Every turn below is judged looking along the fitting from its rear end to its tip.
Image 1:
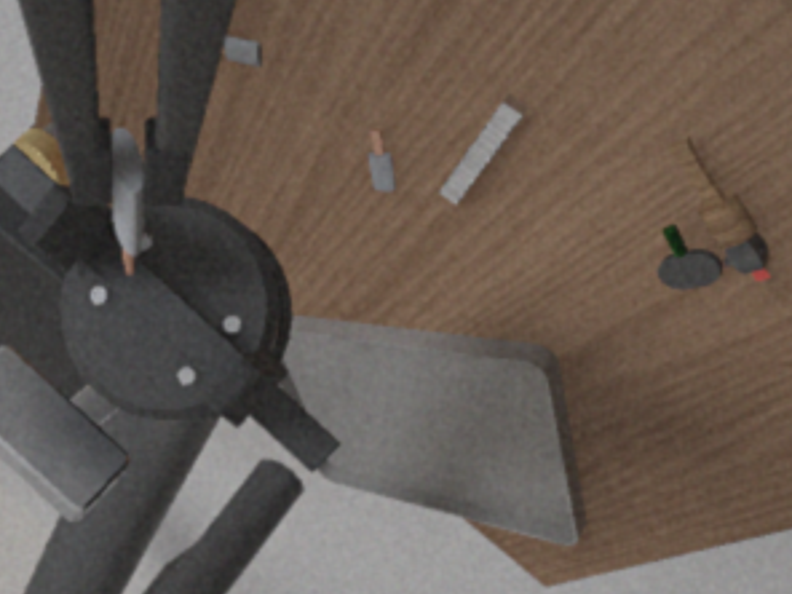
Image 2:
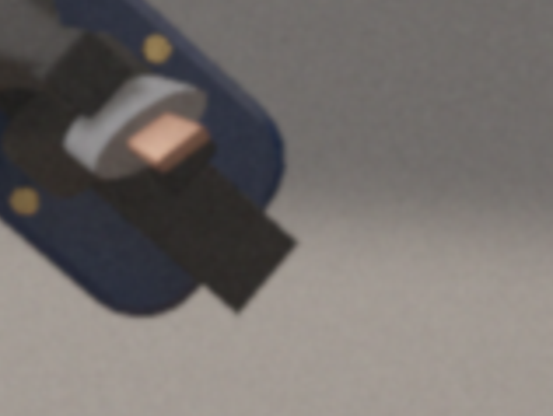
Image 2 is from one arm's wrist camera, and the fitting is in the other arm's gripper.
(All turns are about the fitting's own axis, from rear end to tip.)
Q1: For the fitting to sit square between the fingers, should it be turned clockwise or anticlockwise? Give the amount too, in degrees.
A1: 13° clockwise

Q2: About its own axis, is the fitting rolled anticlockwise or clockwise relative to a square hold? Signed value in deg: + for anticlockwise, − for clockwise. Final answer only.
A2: 13
